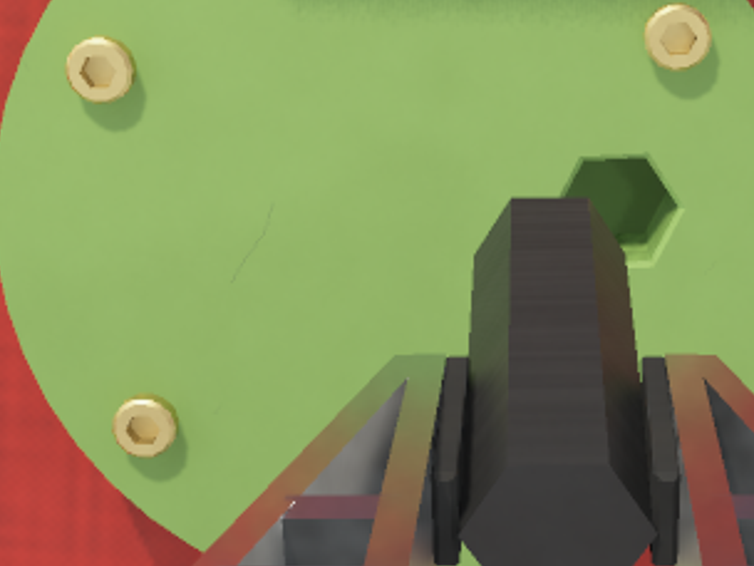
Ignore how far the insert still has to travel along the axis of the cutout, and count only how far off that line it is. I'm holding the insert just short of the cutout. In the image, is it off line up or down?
up
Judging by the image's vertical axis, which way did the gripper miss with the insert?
Up
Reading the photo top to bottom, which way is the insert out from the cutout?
Toward the top
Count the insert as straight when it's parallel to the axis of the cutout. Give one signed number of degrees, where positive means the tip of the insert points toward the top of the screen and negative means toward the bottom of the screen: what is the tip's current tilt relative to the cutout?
14
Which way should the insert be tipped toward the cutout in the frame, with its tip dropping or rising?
dropping
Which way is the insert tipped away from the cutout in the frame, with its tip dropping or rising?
rising
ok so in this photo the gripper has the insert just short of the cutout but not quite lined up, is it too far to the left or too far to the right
too far to the left
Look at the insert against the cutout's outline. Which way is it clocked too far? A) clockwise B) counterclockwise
A
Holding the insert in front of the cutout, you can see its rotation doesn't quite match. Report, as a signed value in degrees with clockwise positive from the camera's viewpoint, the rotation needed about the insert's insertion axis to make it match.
-3 degrees
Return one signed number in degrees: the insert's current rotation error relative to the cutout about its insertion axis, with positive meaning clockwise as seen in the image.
3
